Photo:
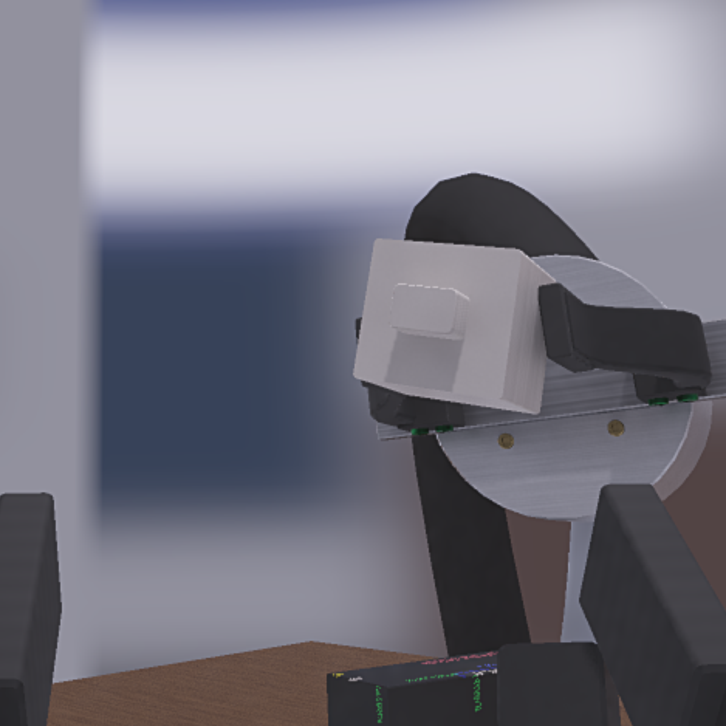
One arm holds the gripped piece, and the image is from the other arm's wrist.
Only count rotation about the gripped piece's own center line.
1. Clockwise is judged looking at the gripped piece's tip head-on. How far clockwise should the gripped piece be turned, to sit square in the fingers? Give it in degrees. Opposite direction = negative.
-15.9
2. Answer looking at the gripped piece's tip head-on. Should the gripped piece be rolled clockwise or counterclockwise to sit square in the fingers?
counterclockwise
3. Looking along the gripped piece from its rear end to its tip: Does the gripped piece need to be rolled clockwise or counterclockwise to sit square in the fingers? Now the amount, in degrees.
clockwise, 15.9°
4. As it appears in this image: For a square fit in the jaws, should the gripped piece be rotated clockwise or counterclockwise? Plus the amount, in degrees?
counterclockwise, 15.9°
